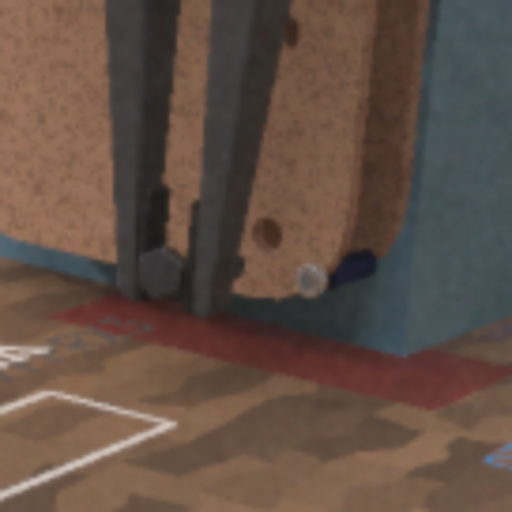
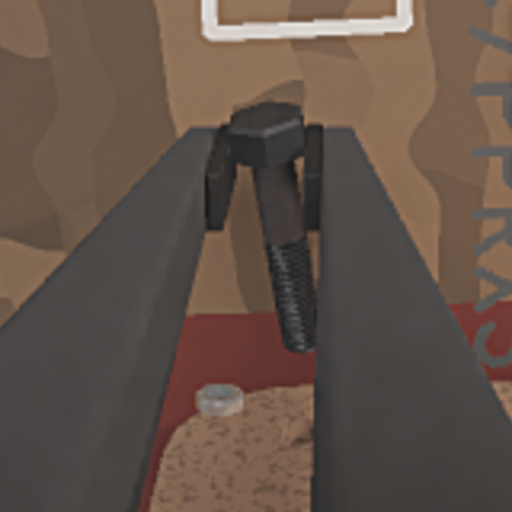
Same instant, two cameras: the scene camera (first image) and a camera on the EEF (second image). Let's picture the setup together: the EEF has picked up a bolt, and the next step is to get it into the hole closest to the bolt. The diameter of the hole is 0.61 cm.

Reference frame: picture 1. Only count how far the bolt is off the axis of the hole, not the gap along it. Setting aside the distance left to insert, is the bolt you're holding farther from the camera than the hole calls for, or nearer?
Farther

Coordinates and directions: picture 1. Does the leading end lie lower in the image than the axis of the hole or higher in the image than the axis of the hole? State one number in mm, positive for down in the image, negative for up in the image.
3.4

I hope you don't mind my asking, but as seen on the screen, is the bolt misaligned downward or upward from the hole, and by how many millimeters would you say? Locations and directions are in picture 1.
Downward, 3.4 mm

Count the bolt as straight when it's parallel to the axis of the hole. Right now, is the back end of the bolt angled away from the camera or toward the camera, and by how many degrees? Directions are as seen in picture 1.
Toward the camera, 11 degrees

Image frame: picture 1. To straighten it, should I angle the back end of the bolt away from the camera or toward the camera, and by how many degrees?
Away from the camera, 11 degrees

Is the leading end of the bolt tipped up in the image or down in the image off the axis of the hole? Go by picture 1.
Down

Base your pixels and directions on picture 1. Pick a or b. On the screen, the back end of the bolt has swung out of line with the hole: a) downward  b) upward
b
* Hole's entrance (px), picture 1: (267, 234)
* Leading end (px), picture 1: (232, 265)
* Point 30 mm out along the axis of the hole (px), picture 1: (168, 263)
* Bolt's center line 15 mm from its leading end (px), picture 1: (195, 270)
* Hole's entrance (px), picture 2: (300, 430)
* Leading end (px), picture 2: (303, 342)
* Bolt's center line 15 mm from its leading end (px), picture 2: (284, 232)
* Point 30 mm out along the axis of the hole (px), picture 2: (298, 189)
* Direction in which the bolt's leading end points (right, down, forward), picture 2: [0.13, 0.94, 0.32]
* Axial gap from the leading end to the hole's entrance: 9.7 mm
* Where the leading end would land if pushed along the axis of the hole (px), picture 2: (304, 414)
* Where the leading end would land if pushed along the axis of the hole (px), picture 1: (263, 256)
